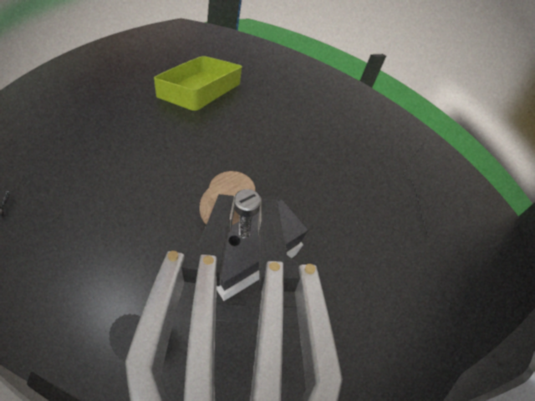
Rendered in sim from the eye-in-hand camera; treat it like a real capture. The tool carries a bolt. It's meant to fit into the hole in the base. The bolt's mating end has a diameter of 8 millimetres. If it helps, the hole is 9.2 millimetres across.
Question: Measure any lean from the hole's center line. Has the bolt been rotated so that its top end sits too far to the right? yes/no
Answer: no
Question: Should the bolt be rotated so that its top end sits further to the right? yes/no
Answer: yes
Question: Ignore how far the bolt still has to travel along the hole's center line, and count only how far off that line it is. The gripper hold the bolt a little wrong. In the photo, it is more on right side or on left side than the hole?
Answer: Right side
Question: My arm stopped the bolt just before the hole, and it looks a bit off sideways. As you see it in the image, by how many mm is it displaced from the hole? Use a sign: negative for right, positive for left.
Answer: -6 mm
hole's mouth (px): (234, 240)
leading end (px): (244, 233)
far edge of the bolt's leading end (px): (244, 229)
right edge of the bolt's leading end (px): (249, 234)
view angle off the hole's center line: 26°
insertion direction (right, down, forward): [-0.16, 0.58, 0.80]
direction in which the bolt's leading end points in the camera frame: [-0.13, 0.61, 0.78]
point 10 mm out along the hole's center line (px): (234, 234)
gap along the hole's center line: 12 mm
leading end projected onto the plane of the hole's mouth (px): (243, 241)
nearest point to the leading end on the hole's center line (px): (235, 233)
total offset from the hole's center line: 6 mm
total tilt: 2°
